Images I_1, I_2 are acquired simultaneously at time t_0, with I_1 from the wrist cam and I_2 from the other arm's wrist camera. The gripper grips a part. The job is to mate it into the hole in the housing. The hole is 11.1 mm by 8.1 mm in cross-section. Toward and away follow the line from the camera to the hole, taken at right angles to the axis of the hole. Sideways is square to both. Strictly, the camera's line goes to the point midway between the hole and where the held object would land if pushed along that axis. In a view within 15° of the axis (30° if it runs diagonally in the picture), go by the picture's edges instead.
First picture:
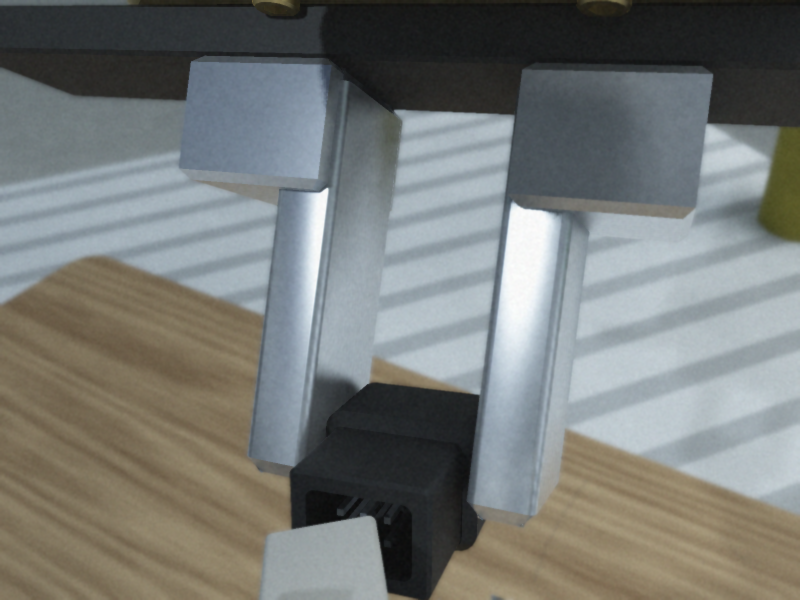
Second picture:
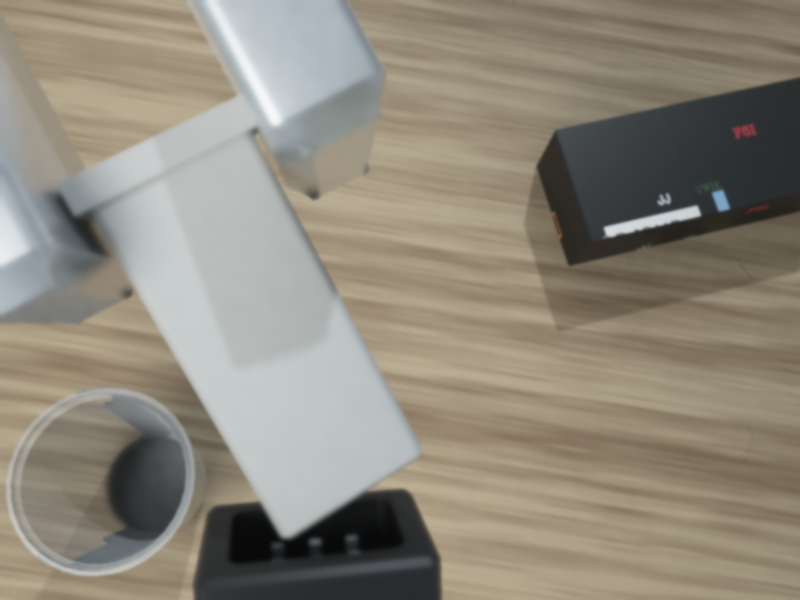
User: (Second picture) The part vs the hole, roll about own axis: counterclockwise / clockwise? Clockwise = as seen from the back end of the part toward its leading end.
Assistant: counterclockwise

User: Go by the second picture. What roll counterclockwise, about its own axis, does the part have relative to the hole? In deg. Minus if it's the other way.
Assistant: 8

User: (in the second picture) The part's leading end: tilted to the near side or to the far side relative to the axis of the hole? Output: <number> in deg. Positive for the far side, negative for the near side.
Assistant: 0

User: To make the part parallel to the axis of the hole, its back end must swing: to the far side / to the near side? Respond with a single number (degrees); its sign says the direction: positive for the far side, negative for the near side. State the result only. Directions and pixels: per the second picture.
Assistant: 0

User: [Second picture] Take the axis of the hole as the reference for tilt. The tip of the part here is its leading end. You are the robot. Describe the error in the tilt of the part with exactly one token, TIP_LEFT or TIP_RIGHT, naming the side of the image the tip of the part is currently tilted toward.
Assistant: TIP_RIGHT

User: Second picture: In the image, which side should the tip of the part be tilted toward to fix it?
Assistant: Left

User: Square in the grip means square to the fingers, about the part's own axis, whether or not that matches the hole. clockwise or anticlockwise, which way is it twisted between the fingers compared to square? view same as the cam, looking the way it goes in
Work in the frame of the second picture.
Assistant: anticlockwise

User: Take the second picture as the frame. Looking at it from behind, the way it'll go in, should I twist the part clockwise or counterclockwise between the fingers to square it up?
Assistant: clockwise

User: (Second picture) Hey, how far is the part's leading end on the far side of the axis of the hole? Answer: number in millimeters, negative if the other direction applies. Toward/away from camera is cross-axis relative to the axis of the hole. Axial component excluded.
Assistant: 1.5

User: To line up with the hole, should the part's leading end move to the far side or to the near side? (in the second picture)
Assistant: near side
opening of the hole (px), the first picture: (357, 535)
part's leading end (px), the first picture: (325, 557)
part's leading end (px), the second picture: (345, 482)
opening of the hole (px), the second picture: (314, 528)
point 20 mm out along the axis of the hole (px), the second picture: (299, 225)
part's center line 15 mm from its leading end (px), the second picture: (236, 288)
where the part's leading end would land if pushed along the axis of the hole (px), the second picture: (347, 516)
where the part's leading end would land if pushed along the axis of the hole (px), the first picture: (336, 544)

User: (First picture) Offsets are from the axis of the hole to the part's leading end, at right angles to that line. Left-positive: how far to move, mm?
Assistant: -1.1 mm
